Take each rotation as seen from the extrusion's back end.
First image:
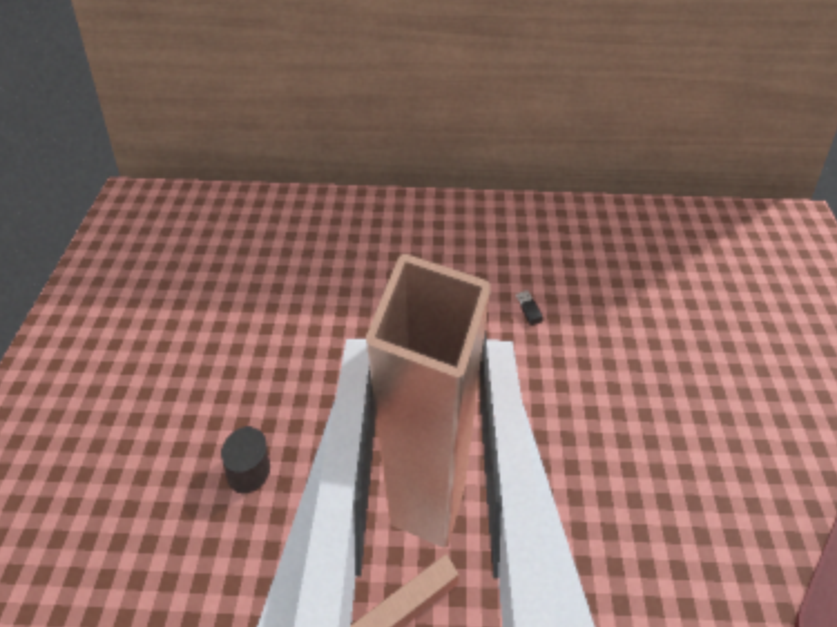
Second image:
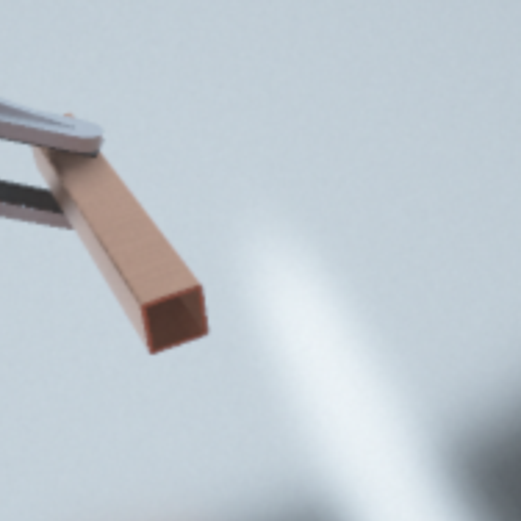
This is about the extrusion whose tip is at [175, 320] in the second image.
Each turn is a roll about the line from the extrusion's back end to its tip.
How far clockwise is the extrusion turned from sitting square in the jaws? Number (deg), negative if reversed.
19
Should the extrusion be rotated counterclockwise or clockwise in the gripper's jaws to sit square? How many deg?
19° counterclockwise
